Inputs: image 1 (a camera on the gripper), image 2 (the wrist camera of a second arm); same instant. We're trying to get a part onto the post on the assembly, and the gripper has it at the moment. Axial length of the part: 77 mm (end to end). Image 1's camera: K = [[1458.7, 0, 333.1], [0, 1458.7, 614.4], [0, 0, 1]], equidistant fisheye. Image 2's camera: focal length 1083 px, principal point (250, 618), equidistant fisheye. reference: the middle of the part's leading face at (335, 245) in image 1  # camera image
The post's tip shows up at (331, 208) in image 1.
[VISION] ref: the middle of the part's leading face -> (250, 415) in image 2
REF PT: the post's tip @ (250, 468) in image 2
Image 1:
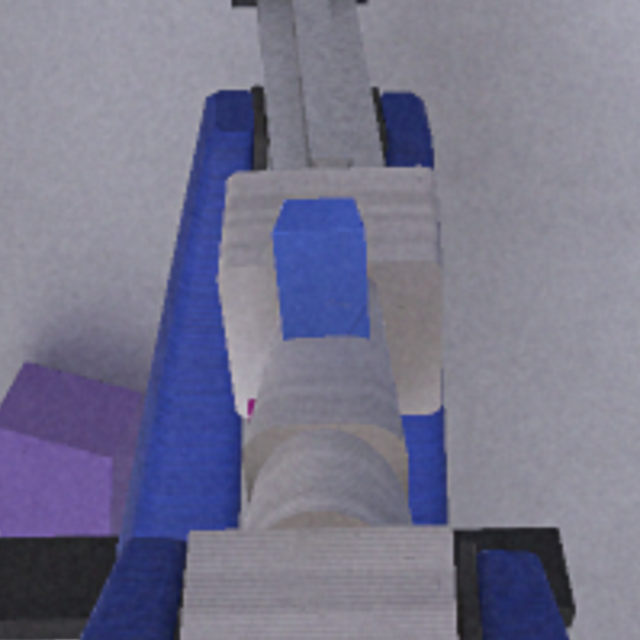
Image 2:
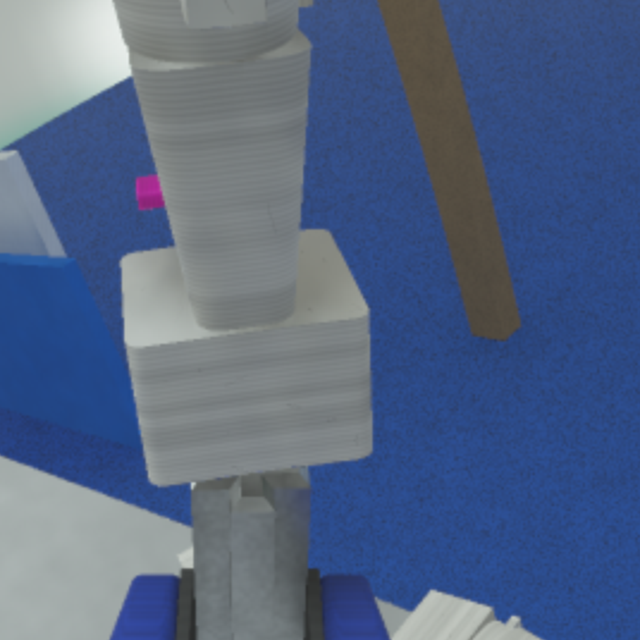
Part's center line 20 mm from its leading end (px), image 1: (333, 379)
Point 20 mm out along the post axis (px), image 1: (346, 333)
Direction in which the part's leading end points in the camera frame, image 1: [0.01, -0.82, 0.57]
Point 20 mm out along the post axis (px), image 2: (250, 294)
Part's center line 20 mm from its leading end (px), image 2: (230, 233)
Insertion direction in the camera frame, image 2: [0.00, 0.74, 0.67]
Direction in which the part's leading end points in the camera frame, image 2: [0.09, 0.73, 0.67]
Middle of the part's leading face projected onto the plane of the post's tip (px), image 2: (250, 467)
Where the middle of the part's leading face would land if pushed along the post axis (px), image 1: (331, 208)

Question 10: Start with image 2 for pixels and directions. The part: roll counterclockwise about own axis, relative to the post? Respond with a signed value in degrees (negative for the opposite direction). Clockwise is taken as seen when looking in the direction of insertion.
4.3

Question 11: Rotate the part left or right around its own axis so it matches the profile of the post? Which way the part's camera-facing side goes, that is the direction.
Left

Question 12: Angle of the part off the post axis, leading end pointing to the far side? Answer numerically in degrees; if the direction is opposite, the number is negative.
0.7

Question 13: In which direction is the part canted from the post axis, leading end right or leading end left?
Right

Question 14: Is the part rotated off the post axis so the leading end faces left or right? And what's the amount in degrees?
5.1 deg right
